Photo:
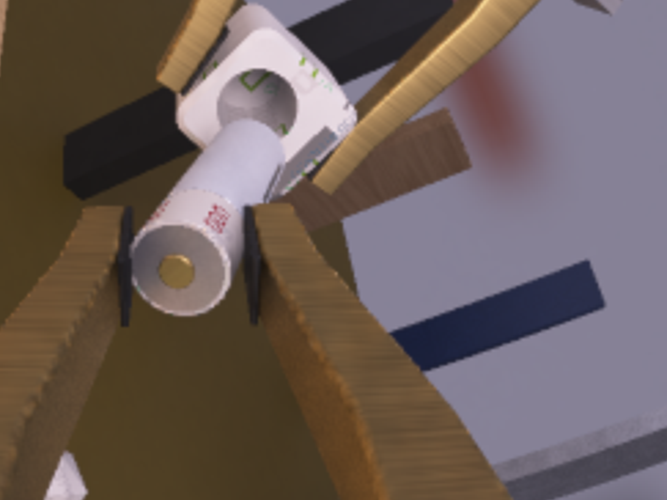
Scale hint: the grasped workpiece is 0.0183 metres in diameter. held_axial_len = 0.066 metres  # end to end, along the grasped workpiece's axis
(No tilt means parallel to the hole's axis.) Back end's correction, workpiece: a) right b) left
a

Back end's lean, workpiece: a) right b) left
b

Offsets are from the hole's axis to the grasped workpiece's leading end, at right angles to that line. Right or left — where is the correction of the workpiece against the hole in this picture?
Right

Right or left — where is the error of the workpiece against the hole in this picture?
Left

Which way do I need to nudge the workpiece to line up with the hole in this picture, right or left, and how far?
Right, 5.3 mm

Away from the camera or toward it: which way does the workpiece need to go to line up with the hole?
toward

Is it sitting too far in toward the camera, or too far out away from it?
Too far out away from it

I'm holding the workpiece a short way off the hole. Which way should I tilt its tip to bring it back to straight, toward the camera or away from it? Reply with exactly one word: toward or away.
toward

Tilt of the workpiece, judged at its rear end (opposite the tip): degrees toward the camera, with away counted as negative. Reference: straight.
6.0°
